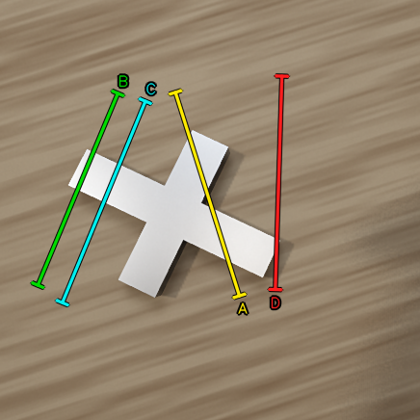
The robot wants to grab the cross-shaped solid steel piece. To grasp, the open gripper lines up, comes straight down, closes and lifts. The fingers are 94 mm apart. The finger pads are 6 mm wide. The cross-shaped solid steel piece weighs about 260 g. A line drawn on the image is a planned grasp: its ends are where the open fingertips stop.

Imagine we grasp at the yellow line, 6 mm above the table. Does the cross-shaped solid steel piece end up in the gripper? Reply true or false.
true
